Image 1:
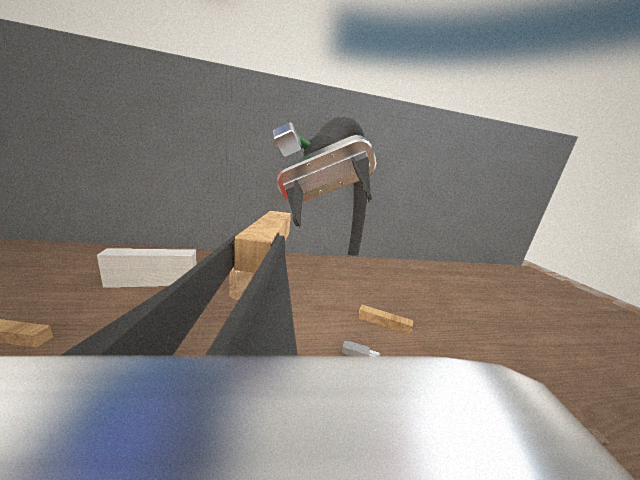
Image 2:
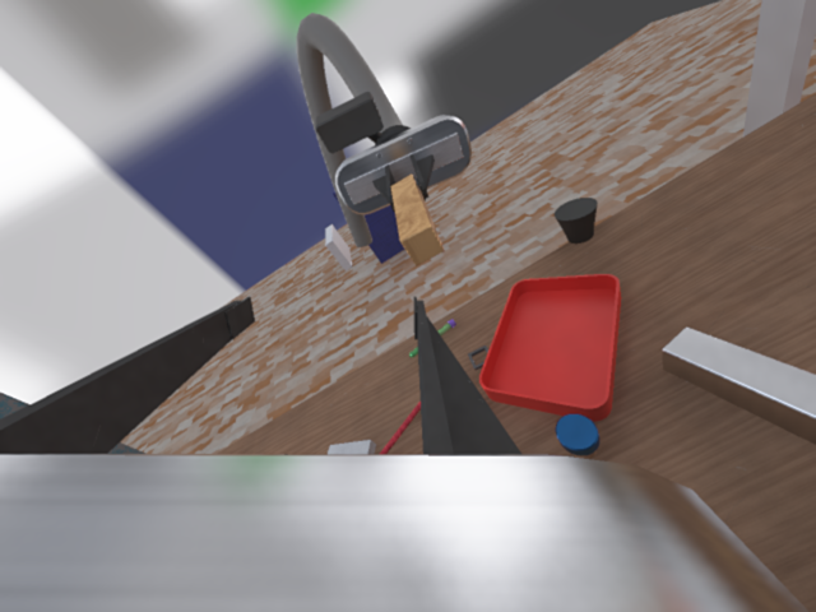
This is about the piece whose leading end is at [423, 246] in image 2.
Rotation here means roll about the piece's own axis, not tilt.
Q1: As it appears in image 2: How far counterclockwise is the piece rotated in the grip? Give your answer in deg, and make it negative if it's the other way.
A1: 7
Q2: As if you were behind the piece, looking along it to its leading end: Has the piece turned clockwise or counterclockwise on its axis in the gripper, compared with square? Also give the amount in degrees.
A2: clockwise, 7 degrees
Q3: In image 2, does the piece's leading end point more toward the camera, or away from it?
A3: toward
